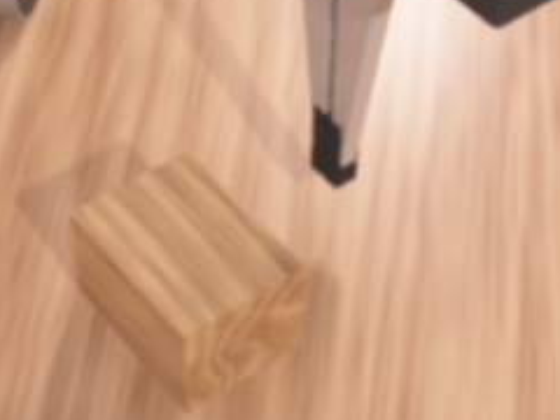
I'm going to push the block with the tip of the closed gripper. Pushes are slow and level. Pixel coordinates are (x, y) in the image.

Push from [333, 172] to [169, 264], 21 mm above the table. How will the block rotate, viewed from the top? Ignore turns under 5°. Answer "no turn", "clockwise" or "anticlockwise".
anticlockwise

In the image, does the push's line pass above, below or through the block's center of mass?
Above it

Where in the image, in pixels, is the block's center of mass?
[187, 279]

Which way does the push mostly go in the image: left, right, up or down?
left
